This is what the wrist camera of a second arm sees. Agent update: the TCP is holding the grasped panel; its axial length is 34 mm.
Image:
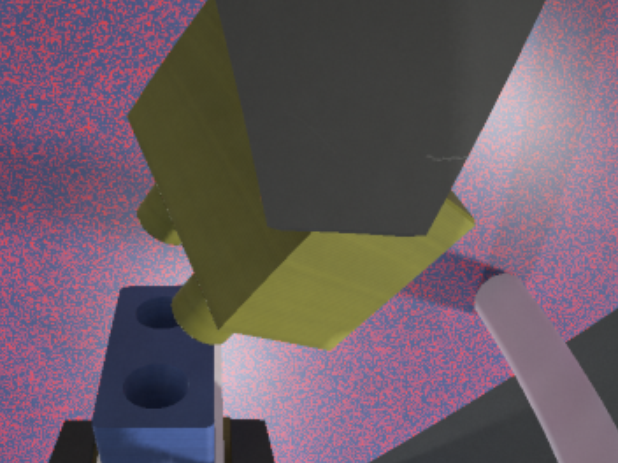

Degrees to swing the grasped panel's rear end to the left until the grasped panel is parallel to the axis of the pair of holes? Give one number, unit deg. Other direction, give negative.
33
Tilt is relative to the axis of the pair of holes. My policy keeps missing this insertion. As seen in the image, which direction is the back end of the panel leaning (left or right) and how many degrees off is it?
Right, 33 degrees
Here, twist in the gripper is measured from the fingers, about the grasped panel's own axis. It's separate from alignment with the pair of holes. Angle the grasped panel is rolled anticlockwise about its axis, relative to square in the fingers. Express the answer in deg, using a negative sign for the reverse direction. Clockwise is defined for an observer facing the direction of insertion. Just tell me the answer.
25
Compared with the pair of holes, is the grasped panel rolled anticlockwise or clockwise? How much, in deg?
anticlockwise, 24°
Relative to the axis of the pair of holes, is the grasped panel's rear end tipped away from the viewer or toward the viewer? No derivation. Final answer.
toward
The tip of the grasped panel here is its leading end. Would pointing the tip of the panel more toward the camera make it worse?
No
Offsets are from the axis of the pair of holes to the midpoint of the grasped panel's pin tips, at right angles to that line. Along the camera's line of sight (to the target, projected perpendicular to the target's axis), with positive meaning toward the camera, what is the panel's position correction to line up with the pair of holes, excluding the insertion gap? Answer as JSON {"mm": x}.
{"mm": -1.7}
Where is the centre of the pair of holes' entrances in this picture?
[160, 345]
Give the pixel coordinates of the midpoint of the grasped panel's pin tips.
[178, 270]
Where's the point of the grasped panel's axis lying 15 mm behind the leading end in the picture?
[242, 191]
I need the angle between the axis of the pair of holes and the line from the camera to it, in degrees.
52°
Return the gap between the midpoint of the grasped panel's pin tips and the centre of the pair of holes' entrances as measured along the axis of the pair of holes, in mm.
14.5 mm
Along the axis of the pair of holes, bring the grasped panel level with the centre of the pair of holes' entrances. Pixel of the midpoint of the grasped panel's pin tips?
[181, 351]
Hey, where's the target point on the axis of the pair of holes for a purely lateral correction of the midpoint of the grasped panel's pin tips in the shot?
[154, 265]
